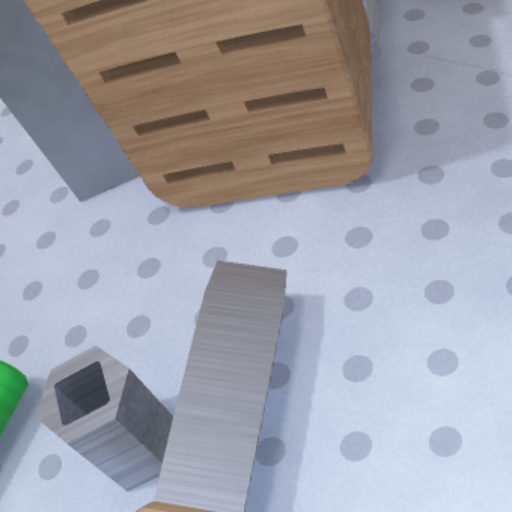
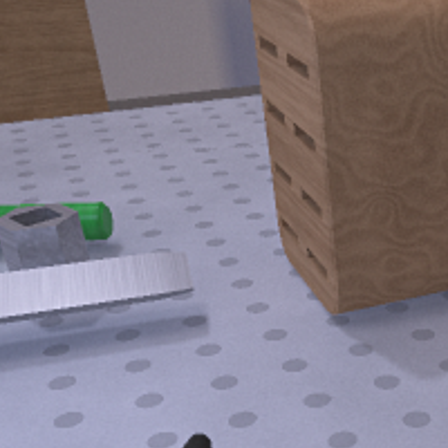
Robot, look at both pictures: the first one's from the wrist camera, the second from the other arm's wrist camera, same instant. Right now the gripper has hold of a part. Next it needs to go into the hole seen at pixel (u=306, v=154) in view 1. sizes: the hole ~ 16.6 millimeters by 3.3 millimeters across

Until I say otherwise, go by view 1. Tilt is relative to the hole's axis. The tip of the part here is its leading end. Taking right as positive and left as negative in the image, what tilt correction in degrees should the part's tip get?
-5°

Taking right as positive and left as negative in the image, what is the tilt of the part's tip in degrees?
5°

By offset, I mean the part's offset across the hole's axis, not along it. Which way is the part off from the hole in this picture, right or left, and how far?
Left, 9 mm

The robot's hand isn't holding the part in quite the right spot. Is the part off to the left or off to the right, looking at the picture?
It's off to the left.

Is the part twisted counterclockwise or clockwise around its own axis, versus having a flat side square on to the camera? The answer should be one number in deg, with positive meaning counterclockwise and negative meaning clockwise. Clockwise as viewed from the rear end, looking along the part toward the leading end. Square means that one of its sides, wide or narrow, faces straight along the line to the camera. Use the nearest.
8

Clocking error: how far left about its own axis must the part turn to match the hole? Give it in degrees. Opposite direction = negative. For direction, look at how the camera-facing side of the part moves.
18

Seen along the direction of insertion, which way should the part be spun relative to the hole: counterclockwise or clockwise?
It should be spun counterclockwise.

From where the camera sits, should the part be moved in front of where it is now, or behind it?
in front
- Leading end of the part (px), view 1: (252, 266)
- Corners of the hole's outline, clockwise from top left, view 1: (267, 155), (343, 143), (346, 154), (271, 165)
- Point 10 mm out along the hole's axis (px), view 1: (304, 187)
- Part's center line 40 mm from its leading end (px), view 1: (210, 452)
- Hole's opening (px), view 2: (317, 264)
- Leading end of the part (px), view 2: (190, 270)
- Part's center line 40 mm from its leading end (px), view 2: (15, 296)
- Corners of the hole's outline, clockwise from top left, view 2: (306, 246), (327, 270), (328, 282), (308, 258)
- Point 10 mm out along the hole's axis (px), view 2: (278, 271)
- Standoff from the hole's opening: 30 mm
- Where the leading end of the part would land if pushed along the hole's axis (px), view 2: (306, 249)
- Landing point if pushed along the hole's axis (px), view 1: (263, 160)
